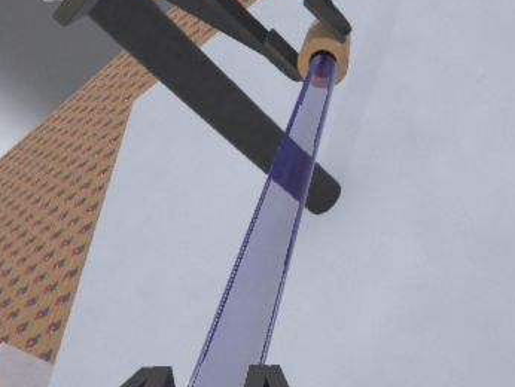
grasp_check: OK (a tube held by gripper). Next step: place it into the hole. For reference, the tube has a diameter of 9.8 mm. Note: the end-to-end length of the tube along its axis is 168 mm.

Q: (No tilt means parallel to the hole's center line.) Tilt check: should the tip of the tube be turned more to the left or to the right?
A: left

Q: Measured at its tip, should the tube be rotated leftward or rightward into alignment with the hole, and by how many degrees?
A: Leftward, 1.7°

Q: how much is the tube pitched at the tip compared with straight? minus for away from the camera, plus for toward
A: +3.0°

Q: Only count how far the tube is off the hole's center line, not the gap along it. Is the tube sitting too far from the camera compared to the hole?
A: No
